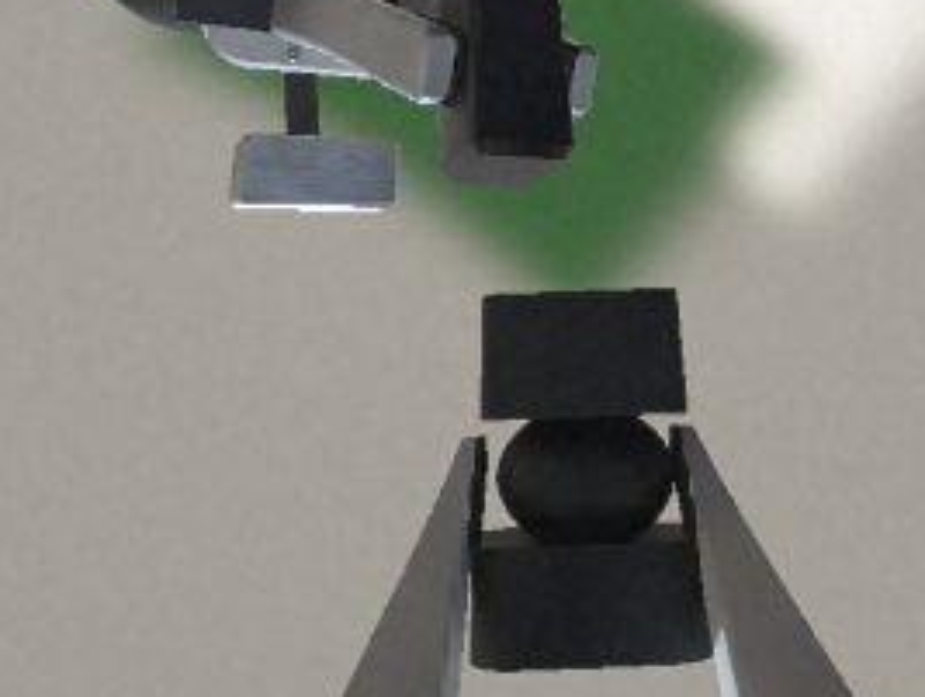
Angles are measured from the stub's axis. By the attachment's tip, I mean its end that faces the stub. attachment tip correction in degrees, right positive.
-3

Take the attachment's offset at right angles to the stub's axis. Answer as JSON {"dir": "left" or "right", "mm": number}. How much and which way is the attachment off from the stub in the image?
{"dir": "right", "mm": 10.8}

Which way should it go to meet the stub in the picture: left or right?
Left

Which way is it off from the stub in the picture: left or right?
Right
